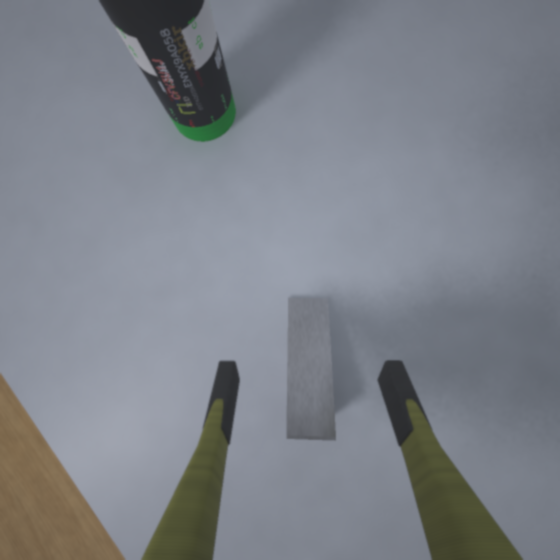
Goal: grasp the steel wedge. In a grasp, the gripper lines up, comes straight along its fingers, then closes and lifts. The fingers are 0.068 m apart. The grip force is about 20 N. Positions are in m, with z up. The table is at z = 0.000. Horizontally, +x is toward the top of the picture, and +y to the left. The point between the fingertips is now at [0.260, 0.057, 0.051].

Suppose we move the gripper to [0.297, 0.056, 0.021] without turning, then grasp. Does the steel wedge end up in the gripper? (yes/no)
no
